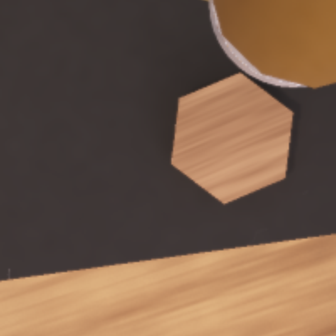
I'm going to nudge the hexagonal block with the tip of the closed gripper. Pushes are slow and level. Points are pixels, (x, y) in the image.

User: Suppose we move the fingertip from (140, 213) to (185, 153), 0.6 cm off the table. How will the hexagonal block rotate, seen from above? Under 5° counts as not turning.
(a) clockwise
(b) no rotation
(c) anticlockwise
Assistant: a
